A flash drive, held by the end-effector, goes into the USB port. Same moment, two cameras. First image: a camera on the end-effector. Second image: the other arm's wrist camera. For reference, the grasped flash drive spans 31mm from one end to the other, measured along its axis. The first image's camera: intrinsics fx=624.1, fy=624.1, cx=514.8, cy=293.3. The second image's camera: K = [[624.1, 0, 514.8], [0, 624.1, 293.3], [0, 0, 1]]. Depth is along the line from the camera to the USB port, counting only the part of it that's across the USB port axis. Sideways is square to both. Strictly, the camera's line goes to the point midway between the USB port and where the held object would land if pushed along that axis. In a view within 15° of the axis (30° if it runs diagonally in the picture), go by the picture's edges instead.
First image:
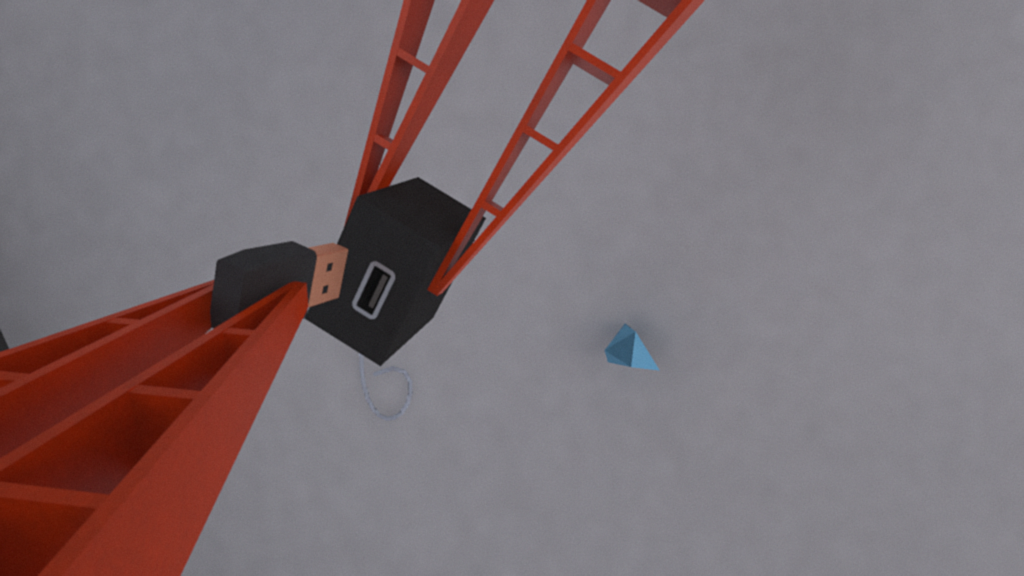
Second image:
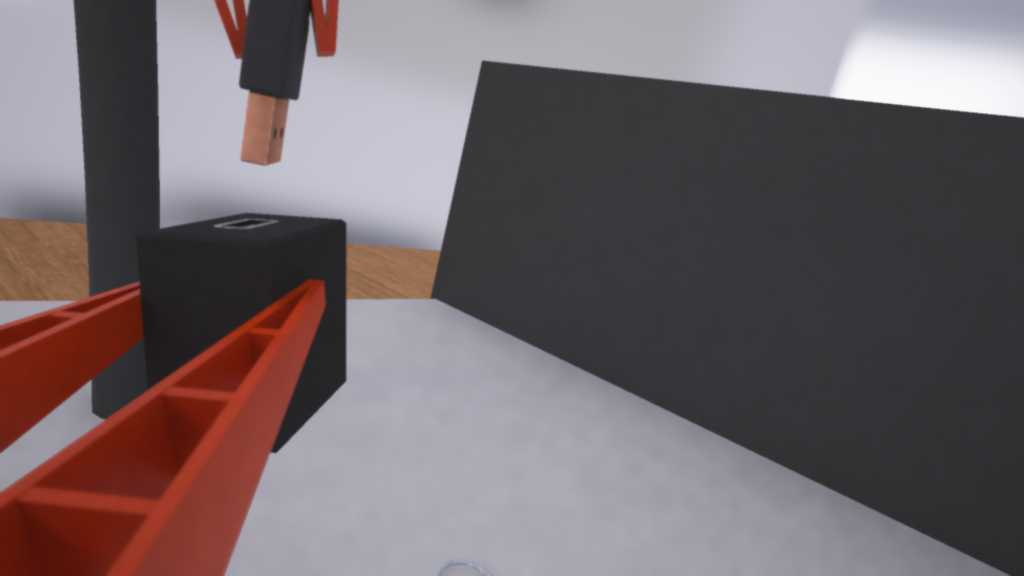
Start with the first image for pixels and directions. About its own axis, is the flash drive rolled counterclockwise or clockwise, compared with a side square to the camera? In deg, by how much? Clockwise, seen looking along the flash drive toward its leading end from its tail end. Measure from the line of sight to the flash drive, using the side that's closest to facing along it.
Clockwise, 33 degrees
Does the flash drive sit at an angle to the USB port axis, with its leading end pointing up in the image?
No
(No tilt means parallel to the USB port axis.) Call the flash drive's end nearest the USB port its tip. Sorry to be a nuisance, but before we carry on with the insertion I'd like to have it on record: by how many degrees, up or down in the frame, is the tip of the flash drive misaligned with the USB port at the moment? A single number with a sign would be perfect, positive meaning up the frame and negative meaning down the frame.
-8°
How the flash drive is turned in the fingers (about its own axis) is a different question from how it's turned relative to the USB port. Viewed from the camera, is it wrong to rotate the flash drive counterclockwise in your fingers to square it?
No
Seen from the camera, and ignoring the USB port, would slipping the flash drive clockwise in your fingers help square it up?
No
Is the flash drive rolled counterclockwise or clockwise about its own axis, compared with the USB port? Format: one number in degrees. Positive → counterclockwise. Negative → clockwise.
13
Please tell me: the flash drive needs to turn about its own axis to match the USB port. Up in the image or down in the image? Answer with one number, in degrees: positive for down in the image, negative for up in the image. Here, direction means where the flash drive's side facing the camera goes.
13
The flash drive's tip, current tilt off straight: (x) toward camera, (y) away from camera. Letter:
x
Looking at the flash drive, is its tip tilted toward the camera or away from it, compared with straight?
toward
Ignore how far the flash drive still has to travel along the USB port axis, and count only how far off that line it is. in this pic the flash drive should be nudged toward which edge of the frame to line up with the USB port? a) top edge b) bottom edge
b
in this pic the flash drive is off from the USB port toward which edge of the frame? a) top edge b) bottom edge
a
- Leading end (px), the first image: (335, 270)
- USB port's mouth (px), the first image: (373, 290)
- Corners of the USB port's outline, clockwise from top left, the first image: (374, 264), (391, 275), (372, 315), (355, 305)
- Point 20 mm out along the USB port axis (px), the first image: (332, 317)
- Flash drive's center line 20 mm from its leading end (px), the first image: (270, 287)
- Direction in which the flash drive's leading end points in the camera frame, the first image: [0.38, -0.20, 0.90]
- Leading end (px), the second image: (261, 161)
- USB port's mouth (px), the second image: (247, 223)
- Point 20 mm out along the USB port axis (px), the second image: (244, 119)
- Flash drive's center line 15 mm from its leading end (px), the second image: (272, 77)
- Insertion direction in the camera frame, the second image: [-0.06, 0.97, 0.22]
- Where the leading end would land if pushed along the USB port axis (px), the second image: (263, 229)
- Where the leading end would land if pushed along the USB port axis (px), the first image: (361, 256)
